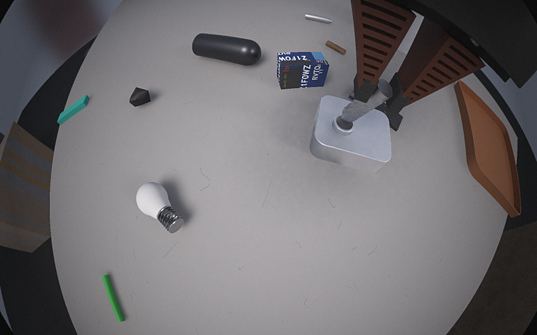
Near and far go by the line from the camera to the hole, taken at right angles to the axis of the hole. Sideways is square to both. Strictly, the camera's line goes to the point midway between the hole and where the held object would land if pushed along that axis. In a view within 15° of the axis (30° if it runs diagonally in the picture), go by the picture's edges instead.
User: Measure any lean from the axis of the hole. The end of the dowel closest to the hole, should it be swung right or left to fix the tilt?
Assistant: It should be swung right.
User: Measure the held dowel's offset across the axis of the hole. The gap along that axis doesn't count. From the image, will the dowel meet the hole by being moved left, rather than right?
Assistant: No
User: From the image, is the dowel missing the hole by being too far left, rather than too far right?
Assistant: Yes
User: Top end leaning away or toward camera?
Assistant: toward
